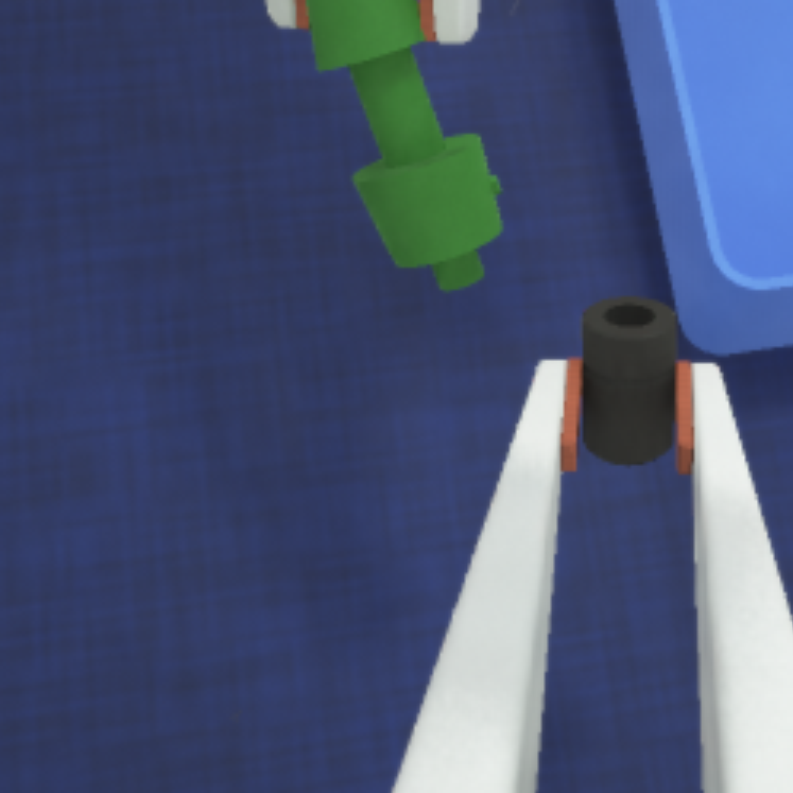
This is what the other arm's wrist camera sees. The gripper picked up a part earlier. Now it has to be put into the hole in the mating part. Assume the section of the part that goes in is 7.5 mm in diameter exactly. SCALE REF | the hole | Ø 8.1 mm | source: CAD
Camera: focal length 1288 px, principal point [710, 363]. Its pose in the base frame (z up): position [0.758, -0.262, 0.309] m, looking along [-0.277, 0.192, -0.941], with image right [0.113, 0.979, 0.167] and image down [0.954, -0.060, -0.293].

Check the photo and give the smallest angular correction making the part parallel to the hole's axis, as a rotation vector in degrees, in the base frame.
[-11, 8, -12]
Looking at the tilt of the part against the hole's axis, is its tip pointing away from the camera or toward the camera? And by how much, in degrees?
7.4 degrees toward
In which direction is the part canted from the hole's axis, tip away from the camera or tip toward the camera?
Toward
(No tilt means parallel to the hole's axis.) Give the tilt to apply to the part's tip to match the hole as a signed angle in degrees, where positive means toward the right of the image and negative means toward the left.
-16.8°
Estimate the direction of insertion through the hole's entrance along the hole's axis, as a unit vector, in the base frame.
[0.71, 0.00, -0.71]
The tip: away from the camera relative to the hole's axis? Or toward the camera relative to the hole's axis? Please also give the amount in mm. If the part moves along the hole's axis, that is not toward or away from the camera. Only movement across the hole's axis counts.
10.7 mm away
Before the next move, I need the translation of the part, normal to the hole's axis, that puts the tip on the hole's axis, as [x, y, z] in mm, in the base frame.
[8.9, 25.3, 9.0]
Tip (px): [462, 281]
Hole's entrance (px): [629, 315]
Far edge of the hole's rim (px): [627, 304]
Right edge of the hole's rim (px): [655, 315]
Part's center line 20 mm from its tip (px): [418, 163]
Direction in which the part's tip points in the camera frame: [0.27, 0.89, 0.37]
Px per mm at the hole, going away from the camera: 2.8
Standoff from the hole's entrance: 1.5 mm
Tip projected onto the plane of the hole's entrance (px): [463, 289]
